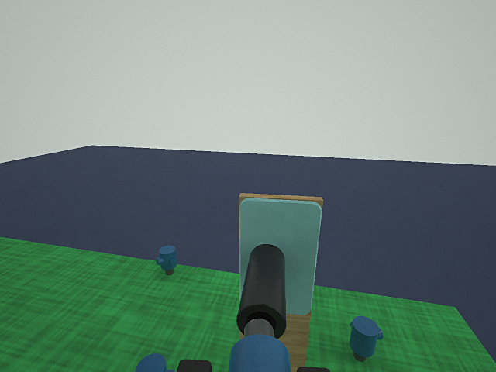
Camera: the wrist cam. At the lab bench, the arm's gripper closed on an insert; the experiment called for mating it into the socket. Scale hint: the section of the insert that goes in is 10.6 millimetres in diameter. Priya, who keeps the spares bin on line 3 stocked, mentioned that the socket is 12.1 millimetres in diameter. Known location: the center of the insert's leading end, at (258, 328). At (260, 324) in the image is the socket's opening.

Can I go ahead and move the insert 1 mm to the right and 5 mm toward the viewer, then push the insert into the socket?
No. That move goes the wrong way. Swing the insert's rear end 6 deg to the left and 2 deg away from the viewer, pivoting on its leading end. Shift the insert 1 mm to the right and 5 mm away from the viewer. Then guide it straight in.
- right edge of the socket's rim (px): (276, 326)
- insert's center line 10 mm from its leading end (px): (259, 354)
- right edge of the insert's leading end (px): (271, 329)
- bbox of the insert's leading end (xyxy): [245, 318, 271, 338]
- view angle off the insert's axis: 46 deg
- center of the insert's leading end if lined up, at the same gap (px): (259, 338)
